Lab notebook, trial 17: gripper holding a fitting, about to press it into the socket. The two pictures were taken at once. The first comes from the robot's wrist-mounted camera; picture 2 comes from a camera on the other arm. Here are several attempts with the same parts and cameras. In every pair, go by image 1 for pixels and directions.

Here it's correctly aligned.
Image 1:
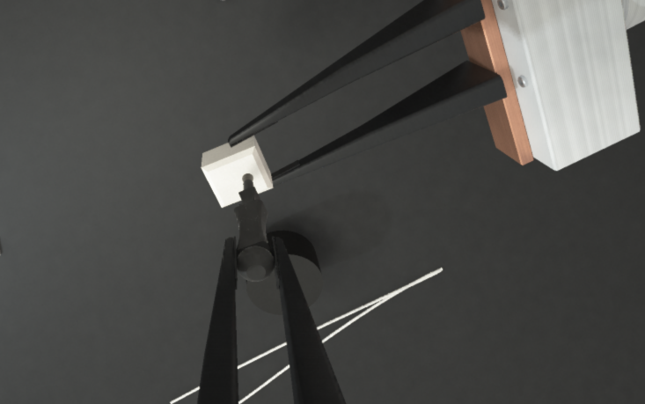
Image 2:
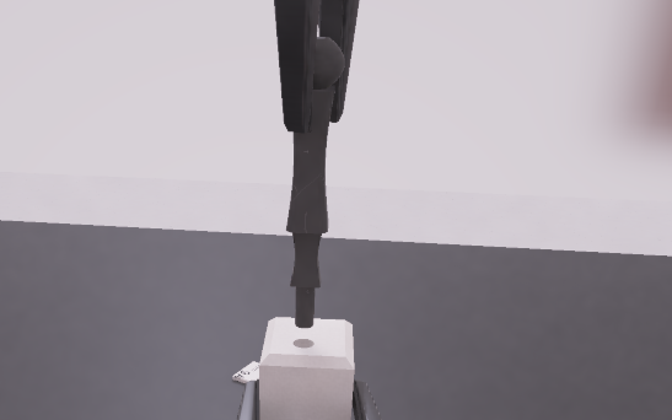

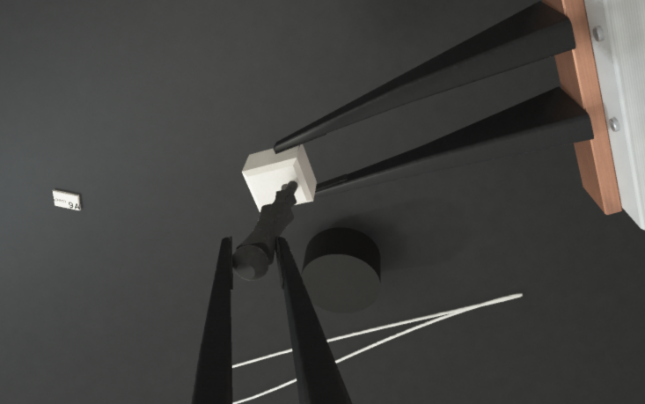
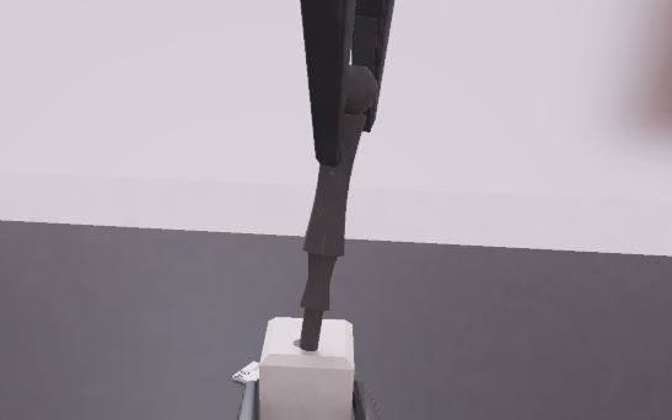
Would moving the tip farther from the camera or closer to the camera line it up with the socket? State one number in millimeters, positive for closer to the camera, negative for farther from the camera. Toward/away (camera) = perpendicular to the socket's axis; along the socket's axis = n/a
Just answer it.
-3

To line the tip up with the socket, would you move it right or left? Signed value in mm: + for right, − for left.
-2

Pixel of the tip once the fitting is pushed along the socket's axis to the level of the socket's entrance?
[293, 184]

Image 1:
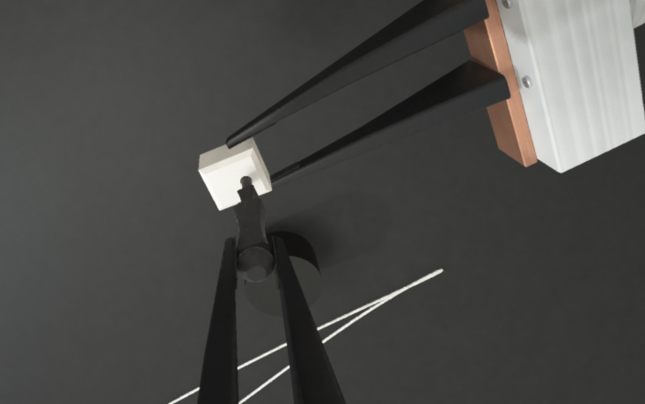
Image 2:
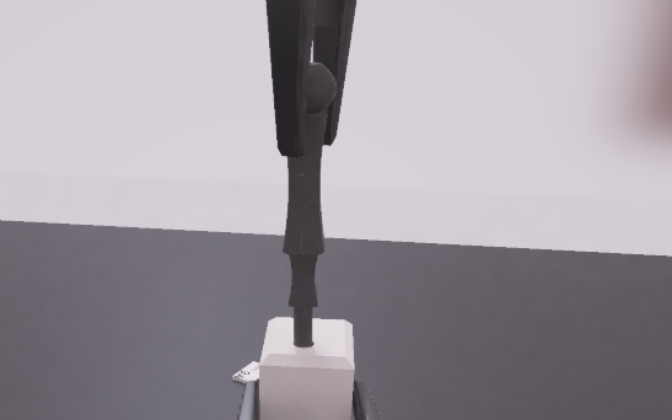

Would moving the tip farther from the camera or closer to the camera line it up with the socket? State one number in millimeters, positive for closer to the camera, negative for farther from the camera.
0

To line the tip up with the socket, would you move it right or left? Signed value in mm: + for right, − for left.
0

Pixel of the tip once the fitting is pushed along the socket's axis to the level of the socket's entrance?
[246, 181]

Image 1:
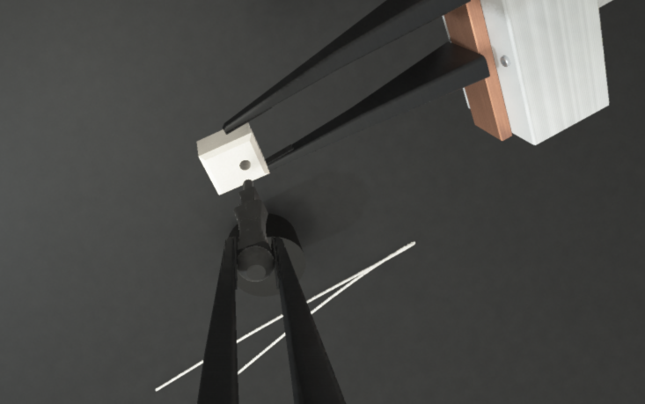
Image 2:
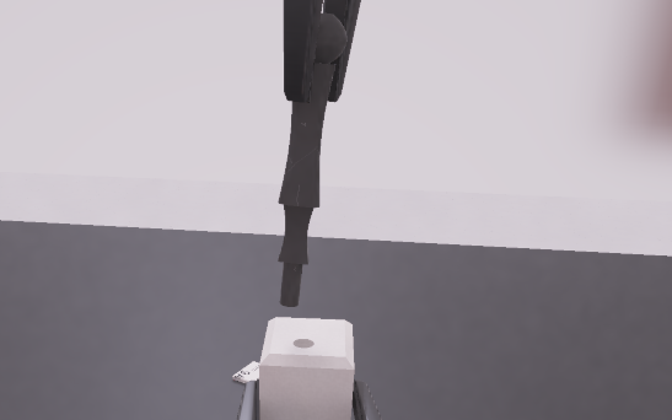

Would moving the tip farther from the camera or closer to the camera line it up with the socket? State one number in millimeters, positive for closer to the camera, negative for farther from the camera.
+4

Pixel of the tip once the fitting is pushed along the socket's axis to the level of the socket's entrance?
[245, 173]

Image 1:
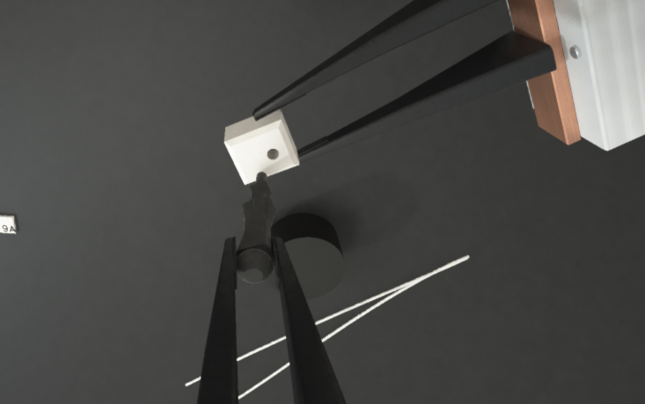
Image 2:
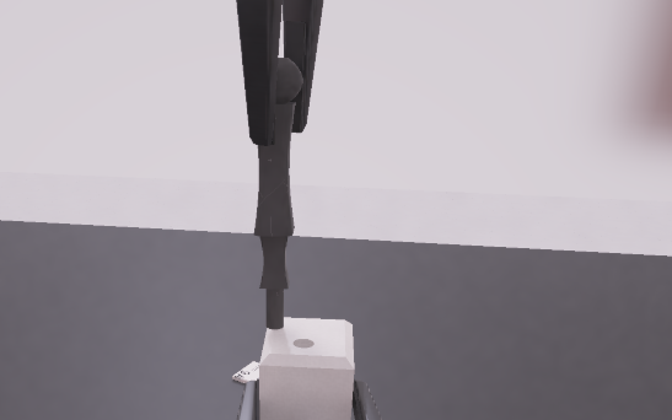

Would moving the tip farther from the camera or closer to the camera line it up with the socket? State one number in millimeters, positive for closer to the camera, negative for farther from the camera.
+10

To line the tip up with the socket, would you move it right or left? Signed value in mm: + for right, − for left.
+6

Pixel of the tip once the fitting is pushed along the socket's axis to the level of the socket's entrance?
[261, 175]
